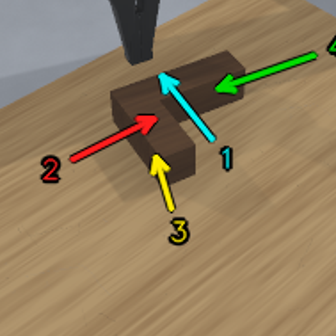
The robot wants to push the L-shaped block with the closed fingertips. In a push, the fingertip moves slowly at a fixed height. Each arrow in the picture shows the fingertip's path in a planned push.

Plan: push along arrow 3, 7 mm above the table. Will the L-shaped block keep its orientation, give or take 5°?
No.
